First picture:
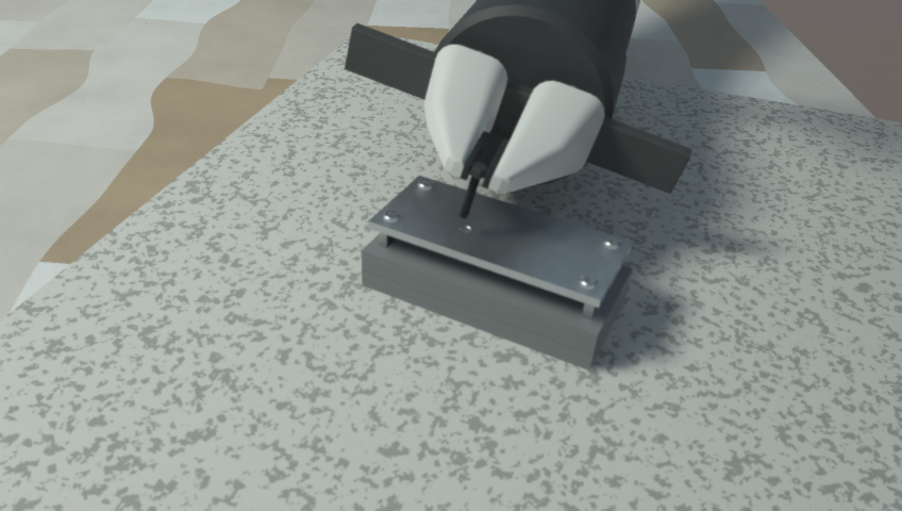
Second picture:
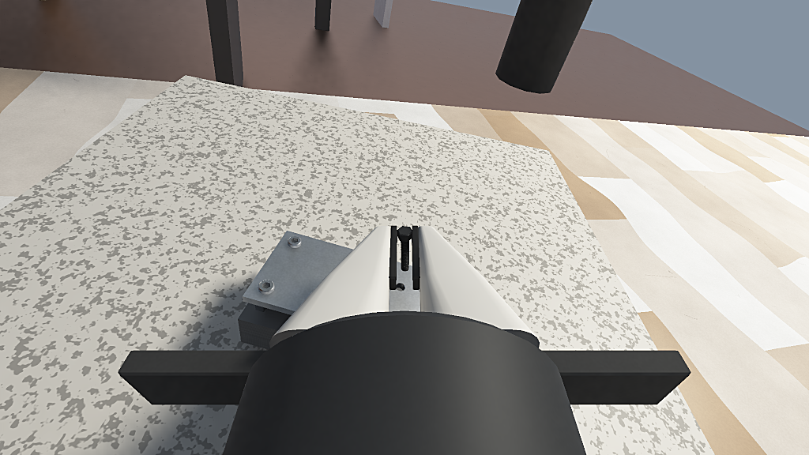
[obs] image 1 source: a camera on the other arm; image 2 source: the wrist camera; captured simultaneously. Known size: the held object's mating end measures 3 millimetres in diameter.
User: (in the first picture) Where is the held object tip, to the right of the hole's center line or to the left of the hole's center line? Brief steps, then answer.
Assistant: Tip at (463,216), hole at (465,229)
Gap along the axis ≈ 6.9 mm
Pushed straight in, it lands at (461,234)
Its miss has a component of 3.3 px to the left
Scale that way ≈ 3.13 px/mm
Offset = 3.3 / 3.13 = 1.1 mm
Answer: left
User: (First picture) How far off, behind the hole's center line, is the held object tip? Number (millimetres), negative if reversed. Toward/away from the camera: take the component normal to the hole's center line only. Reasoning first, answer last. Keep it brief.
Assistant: The first picture: tip at (463,216), hole at (465,229)
The second picture: tip at (404,268), hole at (400,286)
Let g be the gap along the axis, d the offset away from the first picture's camera, and s the offset to the right in the first picture
s ≈ -1.0 mm
In the first picture it looks 4.1 mm out along the axis: 0.83 g + 0.56 d = 4.1
In the second picture it looks 6.8 mm out along the axis: 0.65 g - 0.68 d - 0.33 s = 6.8
Solving: g = 6.9 mm, d = -2.9 mm
Answer: -2.9
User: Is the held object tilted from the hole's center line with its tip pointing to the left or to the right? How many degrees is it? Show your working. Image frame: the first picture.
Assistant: Tip at (463,216)
10 mm back along its center line: (471,190)
If it were straight, that would be at (465,188)
The difference has a component of 6.6 px to the right
At about 3.28 px/mm, that's 6.6 / 3.28 = 2.0 mm
Its tail end leans asin(2.0 / 10) = 12° that way, so its tip points to the left
Answer: left, 12°
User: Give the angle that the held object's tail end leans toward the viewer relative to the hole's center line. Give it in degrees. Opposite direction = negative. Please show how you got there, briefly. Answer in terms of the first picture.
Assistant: Tip at (463,216)
10 mm back along its center line: (471,190)
If it were straight, that would be at (465,188)
The difference has a component of 0.6 px toward the viewer
At about 1.71 px/mm, that's 0.6 / 1.71 = 0.4 mm
Its tail end leans asin(0.4 / 10) = 2° that way, so its tip points away from the viewer
Answer: +2
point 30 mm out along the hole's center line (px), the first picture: (471,146)
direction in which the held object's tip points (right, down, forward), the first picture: [-0.25, 0.75, 0.61]
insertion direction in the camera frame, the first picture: [-0.05, 0.80, 0.59]
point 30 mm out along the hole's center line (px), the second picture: (418,227)
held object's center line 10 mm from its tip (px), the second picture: (404,249)
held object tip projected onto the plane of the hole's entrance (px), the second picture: (401,280)
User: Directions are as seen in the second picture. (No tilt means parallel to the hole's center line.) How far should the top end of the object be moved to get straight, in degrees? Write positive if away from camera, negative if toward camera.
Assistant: +3°
